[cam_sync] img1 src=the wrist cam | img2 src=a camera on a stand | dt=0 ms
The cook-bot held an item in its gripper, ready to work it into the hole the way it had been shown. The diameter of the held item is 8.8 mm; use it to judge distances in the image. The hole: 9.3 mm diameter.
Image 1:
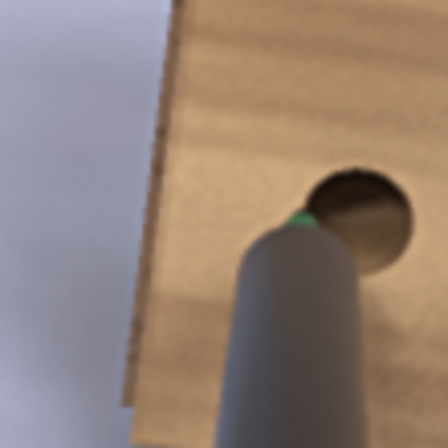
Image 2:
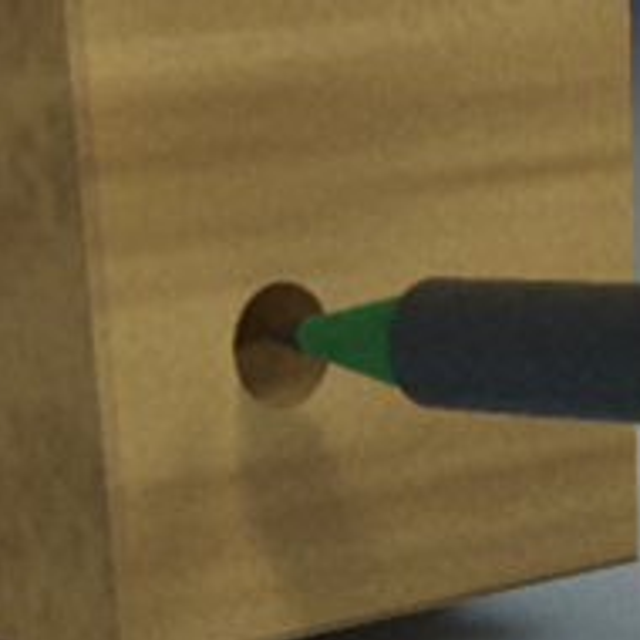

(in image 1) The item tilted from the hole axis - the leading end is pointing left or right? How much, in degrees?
Left, 1.1 degrees

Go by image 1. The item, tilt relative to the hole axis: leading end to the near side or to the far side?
Far side

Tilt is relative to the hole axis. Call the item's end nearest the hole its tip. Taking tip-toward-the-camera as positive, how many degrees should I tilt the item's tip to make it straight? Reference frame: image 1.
2.4 degrees

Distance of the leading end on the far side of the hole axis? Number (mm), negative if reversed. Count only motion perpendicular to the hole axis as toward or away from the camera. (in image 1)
-2

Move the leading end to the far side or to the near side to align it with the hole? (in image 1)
Far side
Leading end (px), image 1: (300, 213)
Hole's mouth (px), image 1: (357, 222)
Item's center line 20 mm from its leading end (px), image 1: (297, 289)
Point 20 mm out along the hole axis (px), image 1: (355, 307)
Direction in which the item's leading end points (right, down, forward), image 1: [0.00, -0.16, 0.99]
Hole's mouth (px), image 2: (283, 345)
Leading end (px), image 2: (271, 334)
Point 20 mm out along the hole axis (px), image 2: (452, 368)
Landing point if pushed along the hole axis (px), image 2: (230, 329)
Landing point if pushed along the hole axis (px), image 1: (302, 194)

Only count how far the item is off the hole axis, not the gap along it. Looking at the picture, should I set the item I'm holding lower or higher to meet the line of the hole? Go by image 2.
lower

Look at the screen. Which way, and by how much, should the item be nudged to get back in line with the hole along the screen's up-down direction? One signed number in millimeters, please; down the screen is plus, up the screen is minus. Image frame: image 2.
+1 mm
